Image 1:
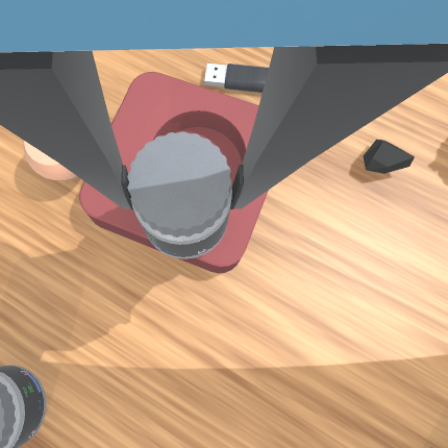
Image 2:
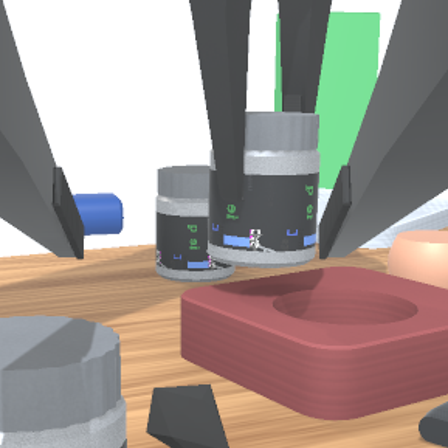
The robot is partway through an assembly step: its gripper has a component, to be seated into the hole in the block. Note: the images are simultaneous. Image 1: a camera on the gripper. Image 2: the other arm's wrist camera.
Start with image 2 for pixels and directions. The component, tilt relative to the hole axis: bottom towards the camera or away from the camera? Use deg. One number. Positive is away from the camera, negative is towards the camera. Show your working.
If it were straight, the component would be seen about 78° from end-on
It's seen about 79° from end-on
Its tail end leans 79 - 78 = 1° away from the camera, so its bottom points towards the camera
Final answer: -1
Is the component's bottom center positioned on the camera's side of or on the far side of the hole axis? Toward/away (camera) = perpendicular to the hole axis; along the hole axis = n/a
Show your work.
Image 2: bottom at [260, 258], hole at [344, 305]
Image 1: bottom at [185, 218], hole at [197, 154]
Let g be the gap along the axis, d the offset away from image 2's camera, and s the offset to the right in image 2
s ≈ -30.4 mm
In image 2 it looks 16.2 mm out along the axis: 0.97 g + 0.25 d + 0.01 s = 16.2
In image 1 it looks -5.0 mm across the axis (right is positive): -0.87 d - 0.49 s = -5.0
Solving: g = 11.1 mm, d = 22.9 mm
Final answer: far side
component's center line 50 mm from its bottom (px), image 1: [179, 182]
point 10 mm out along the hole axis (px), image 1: [198, 146]
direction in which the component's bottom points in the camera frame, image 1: [0.10, 0.26, 0.96]
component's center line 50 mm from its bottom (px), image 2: [266, 123]
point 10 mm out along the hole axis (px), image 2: [345, 277]
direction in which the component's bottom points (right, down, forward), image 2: [-0.02, 0.98, 0.21]
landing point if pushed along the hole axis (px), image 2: [259, 287]
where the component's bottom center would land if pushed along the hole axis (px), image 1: [185, 224]
